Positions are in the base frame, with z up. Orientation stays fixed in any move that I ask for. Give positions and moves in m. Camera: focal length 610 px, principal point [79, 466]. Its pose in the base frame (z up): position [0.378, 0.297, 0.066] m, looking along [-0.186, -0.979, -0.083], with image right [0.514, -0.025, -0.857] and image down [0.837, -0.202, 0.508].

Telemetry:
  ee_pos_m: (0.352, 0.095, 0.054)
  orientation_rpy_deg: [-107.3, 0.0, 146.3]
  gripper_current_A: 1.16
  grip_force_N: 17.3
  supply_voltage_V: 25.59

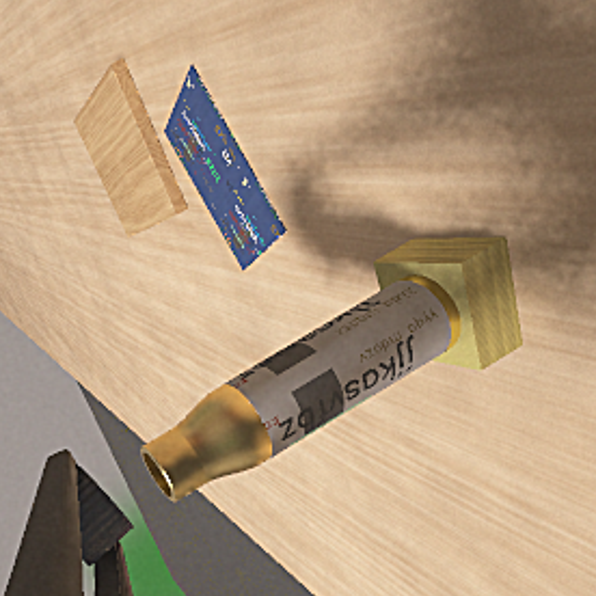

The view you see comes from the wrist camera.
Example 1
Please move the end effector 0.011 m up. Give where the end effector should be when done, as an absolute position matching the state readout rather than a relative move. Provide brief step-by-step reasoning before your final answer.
Now at (0.352, 0.095, 0.054)
Move by (0.000, 0.000, 0.011)
x: 0.352 + 0.000 = 0.352
y: 0.095 + 0.000 = 0.095
z: 0.054 + 0.011 = 0.065
Answer: (0.352, 0.095, 0.065)
